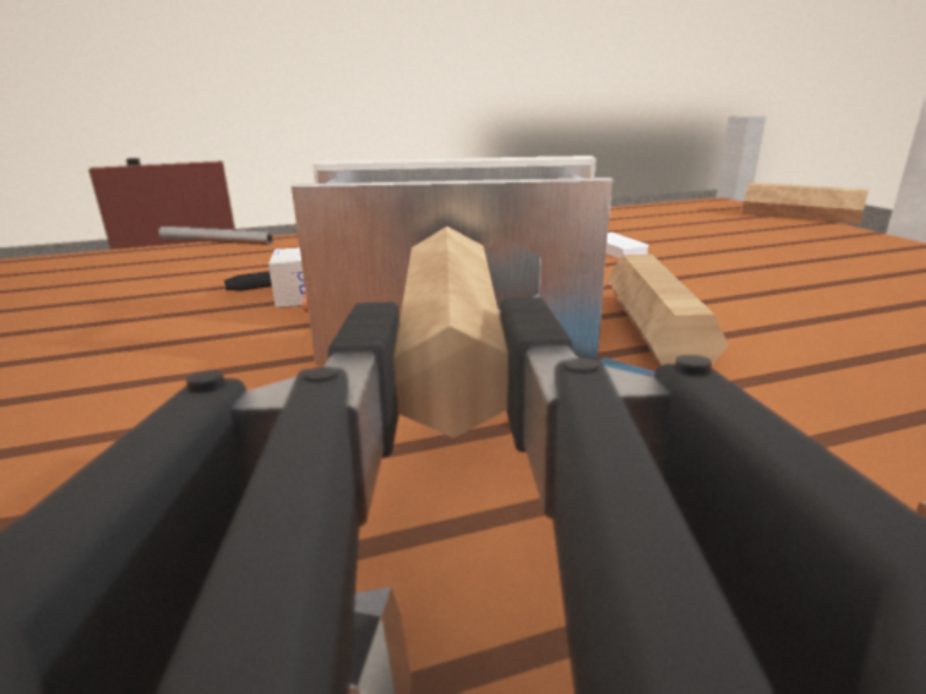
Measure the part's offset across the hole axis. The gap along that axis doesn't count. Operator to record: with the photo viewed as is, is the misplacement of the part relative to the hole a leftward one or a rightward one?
Leftward

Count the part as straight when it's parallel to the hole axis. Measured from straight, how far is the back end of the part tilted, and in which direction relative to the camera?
2°, away from the camera

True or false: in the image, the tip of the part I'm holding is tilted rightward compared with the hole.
False

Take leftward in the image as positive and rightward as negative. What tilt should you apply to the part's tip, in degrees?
-2°

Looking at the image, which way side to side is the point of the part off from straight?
Left

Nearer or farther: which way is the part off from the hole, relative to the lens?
Nearer

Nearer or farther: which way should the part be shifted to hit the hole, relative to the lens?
Farther

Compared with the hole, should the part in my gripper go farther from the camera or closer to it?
It should go farther from the camera.
